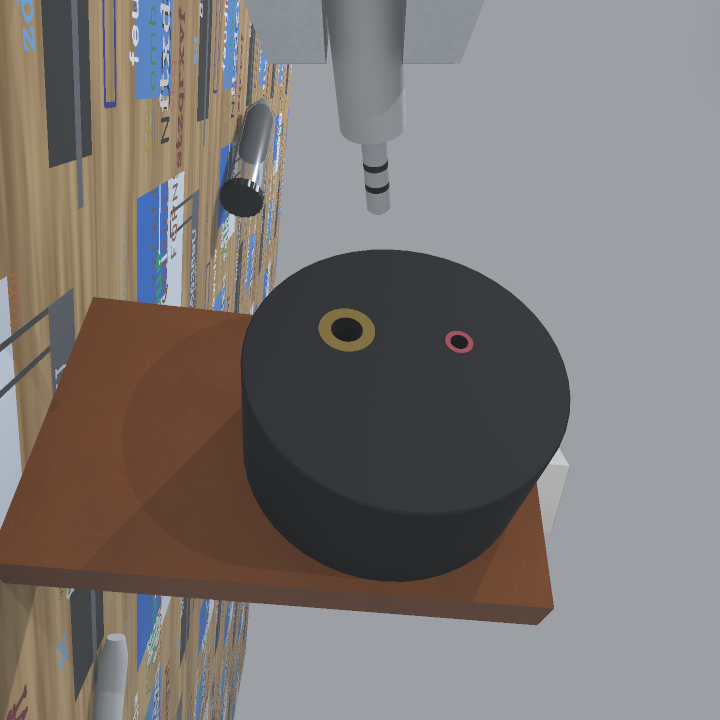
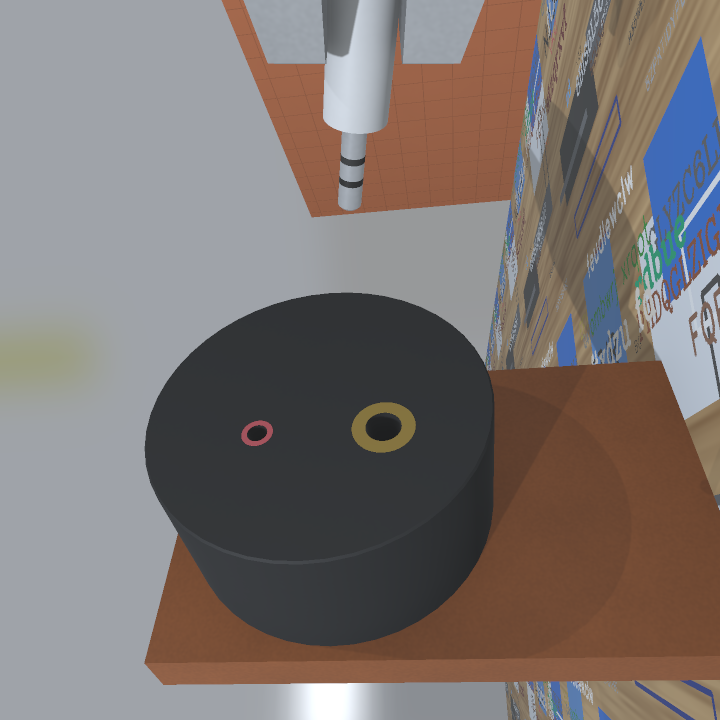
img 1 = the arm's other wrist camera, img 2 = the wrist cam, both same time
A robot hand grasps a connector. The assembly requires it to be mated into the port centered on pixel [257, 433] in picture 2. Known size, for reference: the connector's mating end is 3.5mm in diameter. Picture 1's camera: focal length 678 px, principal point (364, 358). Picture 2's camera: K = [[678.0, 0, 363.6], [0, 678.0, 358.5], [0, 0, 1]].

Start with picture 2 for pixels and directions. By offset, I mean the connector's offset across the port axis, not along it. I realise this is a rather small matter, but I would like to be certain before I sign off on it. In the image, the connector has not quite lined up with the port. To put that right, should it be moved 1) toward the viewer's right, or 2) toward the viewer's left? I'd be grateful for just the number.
2
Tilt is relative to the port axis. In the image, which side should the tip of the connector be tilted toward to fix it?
Right
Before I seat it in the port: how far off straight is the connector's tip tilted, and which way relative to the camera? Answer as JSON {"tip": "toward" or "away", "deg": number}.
{"tip": "away", "deg": 3.5}
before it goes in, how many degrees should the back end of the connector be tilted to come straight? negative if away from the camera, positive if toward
-3.5°
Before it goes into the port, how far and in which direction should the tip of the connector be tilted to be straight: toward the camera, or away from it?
3.5° toward the camera
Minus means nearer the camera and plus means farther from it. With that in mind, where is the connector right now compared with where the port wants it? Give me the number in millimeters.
+4.0 mm
